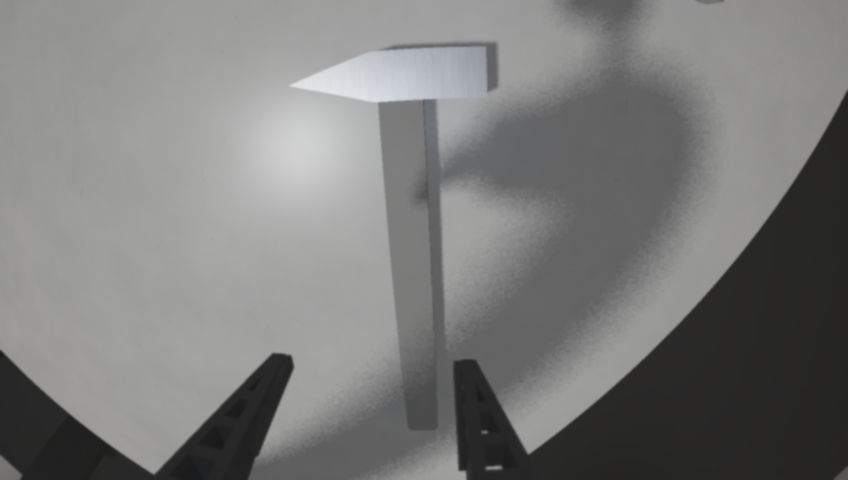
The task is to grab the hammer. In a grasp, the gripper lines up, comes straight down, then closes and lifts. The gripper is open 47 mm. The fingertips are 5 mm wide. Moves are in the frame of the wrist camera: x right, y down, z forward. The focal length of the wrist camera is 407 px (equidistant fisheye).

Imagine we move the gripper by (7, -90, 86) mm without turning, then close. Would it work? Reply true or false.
true
